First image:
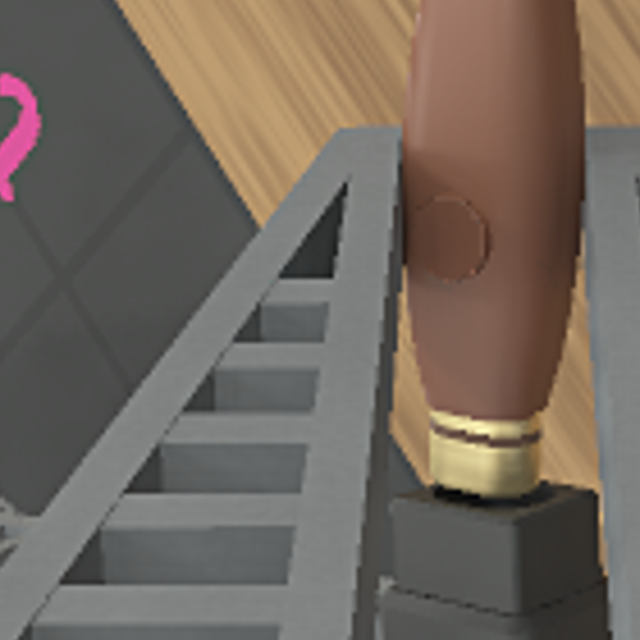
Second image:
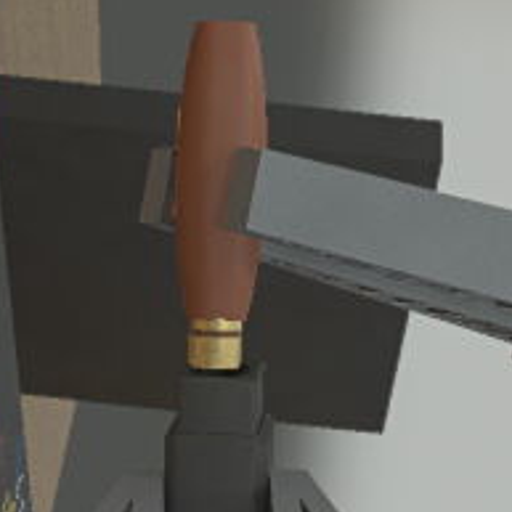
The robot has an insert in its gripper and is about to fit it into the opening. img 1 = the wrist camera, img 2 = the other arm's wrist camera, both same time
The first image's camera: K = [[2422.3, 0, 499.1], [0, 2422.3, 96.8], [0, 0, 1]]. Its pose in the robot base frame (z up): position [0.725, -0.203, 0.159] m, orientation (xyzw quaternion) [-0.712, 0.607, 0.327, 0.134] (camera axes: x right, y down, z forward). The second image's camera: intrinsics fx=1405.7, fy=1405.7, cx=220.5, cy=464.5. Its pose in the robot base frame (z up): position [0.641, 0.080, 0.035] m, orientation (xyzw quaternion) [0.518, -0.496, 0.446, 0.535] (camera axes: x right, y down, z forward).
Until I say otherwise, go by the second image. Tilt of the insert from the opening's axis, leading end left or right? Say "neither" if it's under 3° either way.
neither

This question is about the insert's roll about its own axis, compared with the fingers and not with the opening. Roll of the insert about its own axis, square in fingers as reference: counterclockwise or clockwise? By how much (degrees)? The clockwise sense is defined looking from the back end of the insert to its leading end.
31° clockwise

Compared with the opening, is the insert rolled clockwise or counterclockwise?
Counterclockwise

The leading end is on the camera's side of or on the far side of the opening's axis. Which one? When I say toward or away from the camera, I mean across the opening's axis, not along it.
Camera's side

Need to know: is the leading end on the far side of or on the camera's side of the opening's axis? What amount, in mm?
1.5 mm to the camera's side

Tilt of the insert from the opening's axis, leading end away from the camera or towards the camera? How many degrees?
7° towards

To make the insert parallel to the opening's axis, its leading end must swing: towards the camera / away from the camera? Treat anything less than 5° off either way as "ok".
Away
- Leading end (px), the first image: (484, 480)
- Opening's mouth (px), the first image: (494, 493)
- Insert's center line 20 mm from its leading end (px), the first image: (491, 225)
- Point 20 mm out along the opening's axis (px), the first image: (478, 232)
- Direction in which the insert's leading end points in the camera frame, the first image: [-0.03, 0.98, 0.19]
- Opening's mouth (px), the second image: (220, 368)
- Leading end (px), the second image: (214, 365)
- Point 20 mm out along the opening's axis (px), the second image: (222, 211)
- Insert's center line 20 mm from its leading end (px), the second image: (219, 206)
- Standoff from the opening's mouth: 0.6 mm
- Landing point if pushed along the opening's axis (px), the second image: (214, 370)
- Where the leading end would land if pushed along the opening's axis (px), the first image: (485, 488)

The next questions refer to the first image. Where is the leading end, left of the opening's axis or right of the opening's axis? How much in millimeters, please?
0.6 mm left

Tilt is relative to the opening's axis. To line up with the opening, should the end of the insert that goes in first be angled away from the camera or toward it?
toward
